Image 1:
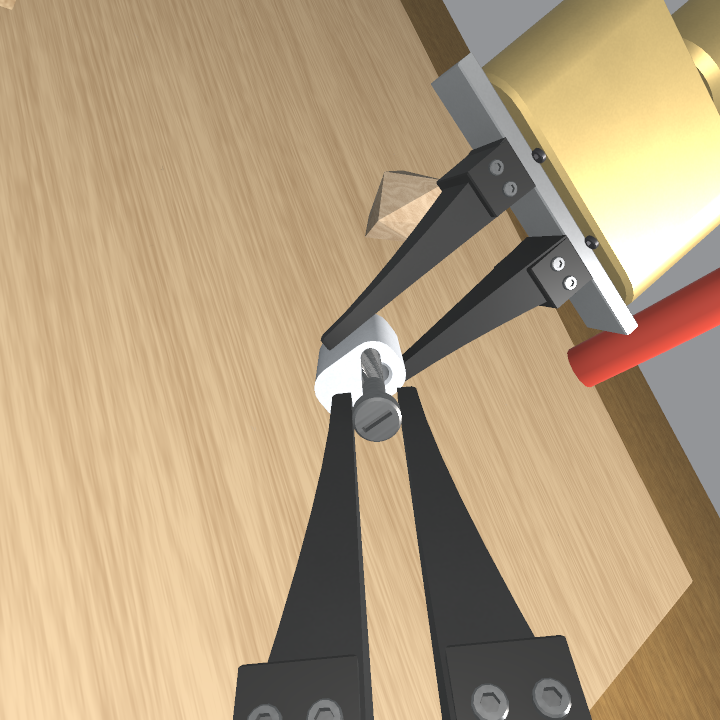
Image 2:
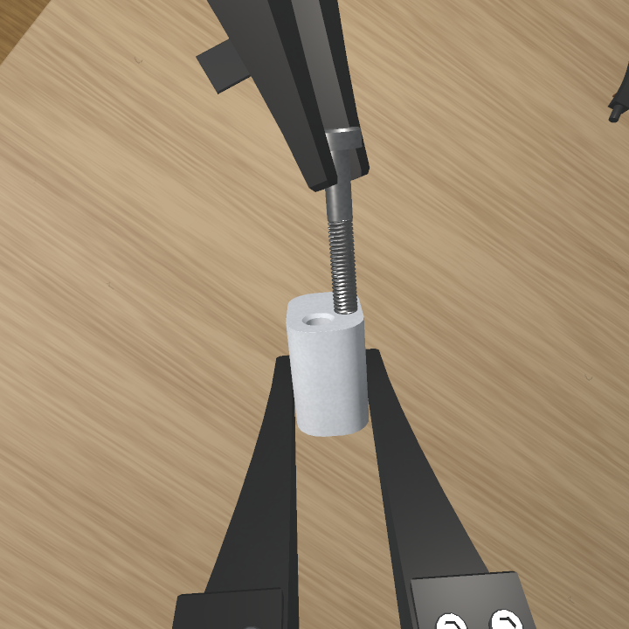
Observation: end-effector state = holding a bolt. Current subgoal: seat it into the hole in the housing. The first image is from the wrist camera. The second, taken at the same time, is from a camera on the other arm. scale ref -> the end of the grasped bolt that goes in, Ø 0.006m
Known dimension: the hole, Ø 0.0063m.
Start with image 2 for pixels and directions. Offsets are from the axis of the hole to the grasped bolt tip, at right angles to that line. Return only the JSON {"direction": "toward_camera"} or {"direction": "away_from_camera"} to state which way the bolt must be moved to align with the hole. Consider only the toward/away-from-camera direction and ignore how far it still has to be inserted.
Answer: {"direction": "away_from_camera"}
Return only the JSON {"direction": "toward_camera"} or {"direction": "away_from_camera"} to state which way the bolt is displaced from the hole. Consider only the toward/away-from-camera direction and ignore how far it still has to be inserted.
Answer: {"direction": "toward_camera"}
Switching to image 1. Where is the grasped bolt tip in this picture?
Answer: [370, 357]
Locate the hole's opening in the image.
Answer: [378, 374]
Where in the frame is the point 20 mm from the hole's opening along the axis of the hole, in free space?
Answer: [382, 402]
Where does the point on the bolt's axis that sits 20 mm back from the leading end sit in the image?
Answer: [373, 383]
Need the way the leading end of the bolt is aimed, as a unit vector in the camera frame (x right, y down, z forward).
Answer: [-0.02, -0.36, 0.93]
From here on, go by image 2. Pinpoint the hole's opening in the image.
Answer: [318, 319]
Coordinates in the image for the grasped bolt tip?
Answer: [345, 310]
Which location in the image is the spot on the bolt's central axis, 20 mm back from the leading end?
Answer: [340, 228]
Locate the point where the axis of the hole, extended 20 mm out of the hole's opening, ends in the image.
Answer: [311, 240]
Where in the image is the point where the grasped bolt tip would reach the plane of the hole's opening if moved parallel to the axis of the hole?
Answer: [346, 319]
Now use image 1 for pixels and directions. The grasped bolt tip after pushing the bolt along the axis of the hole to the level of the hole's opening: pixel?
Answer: [370, 354]
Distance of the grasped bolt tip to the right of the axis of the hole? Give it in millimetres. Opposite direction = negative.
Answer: -1.9
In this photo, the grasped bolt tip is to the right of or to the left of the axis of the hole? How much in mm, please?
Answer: 1.9 mm left
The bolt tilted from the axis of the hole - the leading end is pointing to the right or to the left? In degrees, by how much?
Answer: 0°
